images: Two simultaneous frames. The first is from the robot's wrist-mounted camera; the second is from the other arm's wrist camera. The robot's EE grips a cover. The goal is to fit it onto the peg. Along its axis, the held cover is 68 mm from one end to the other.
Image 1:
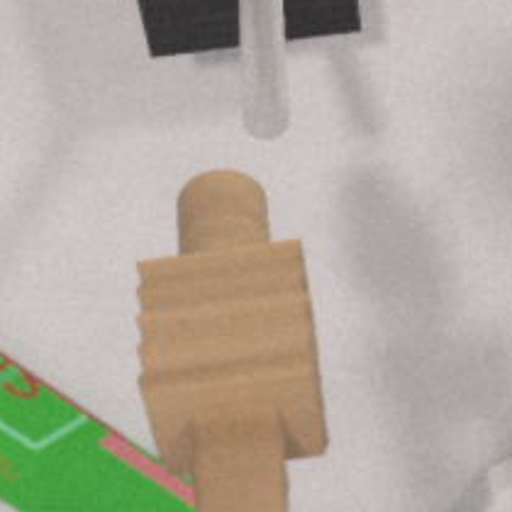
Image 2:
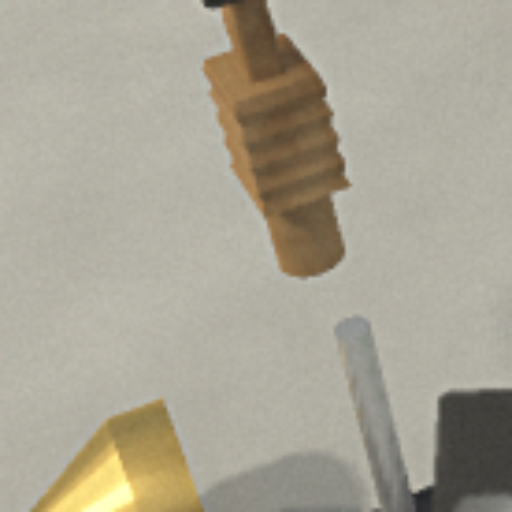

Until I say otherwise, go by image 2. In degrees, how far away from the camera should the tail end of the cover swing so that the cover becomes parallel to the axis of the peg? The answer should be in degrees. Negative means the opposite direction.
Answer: -2.1

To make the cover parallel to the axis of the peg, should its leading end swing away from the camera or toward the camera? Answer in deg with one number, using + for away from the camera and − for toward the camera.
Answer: 2.1

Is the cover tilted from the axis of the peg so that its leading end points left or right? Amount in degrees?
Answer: Right, 0.4°

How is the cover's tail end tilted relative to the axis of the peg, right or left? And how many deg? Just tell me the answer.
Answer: Left, 0.4°

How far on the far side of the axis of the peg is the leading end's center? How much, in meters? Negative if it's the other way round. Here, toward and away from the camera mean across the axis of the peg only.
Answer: -0.005

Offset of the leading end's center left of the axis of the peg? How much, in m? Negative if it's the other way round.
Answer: 0.003

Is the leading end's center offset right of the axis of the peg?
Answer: No

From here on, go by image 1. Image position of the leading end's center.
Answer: (221, 202)

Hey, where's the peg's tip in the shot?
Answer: (265, 121)

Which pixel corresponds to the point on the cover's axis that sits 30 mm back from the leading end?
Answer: (236, 418)

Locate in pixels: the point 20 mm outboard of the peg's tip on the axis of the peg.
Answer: (270, 240)

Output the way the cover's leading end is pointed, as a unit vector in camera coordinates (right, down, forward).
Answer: [-0.08, -0.73, 0.68]

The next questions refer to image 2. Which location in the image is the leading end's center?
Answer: (312, 259)

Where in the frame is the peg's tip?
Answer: (352, 327)

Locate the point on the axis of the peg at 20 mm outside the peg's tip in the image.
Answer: (324, 219)

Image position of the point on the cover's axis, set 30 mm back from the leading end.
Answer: (262, 73)

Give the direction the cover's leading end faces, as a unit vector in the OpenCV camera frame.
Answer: [0.12, 0.84, 0.53]

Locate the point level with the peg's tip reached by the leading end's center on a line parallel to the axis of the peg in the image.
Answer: (337, 354)

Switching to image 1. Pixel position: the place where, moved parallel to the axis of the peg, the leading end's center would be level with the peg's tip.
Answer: (220, 98)
